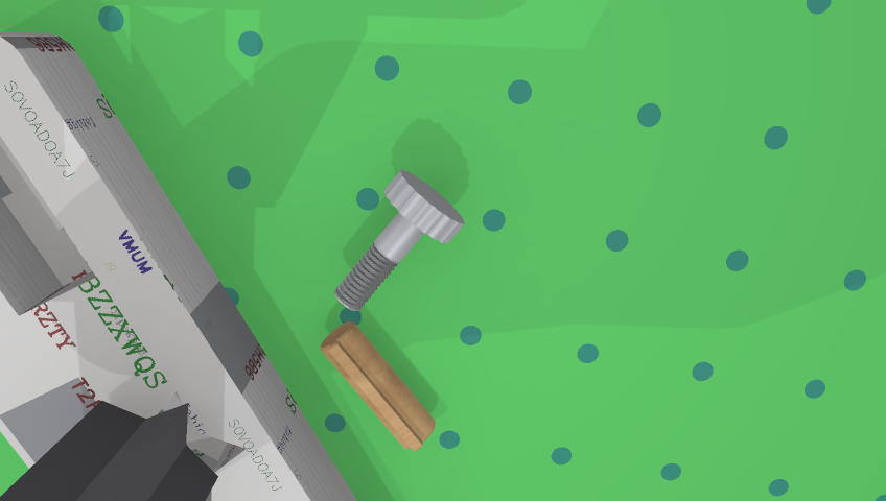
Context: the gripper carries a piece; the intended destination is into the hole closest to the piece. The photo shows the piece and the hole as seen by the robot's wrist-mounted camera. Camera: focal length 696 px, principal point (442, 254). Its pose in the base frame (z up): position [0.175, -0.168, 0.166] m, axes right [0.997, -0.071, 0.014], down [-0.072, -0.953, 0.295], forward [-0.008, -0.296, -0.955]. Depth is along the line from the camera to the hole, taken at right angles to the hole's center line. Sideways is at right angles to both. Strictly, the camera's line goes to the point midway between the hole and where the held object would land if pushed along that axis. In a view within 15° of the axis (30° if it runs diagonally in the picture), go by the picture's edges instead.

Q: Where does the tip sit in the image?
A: (149, 454)
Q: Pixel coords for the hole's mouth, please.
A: (171, 458)
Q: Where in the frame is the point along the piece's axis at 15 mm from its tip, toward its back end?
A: (120, 492)
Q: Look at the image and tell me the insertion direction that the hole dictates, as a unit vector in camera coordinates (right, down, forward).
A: [-0.01, -0.30, 0.96]
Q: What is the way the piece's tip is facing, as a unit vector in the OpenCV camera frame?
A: [-0.01, -0.24, 0.97]
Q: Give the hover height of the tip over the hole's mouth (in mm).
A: 2.6 mm
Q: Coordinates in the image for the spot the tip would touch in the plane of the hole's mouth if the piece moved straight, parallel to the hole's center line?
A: (153, 448)
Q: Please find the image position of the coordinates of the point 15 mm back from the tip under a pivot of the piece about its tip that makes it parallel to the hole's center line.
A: (121, 495)
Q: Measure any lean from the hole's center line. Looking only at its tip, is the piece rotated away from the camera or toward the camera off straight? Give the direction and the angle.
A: Away from the camera, 2°
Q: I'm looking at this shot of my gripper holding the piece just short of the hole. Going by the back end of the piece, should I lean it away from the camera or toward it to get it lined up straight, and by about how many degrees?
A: Away from the camera, 2°
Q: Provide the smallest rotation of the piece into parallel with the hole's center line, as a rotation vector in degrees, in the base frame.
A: [3, 0, 0]
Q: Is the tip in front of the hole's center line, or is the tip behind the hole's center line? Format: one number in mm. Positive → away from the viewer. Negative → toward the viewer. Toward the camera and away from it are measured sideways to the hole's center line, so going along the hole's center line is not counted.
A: -0.1
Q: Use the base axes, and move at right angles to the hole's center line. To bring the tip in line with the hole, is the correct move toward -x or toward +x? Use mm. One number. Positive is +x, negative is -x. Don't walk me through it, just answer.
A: 3.7
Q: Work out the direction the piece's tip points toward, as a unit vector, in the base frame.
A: [0.00, -0.05, -1.00]
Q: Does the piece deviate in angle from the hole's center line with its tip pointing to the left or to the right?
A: right
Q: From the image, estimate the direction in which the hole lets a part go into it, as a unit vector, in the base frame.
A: [0.00, 0.00, -1.00]
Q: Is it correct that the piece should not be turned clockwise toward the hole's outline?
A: Yes
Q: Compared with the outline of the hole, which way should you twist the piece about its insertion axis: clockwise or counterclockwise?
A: Twist it counterclockwise.
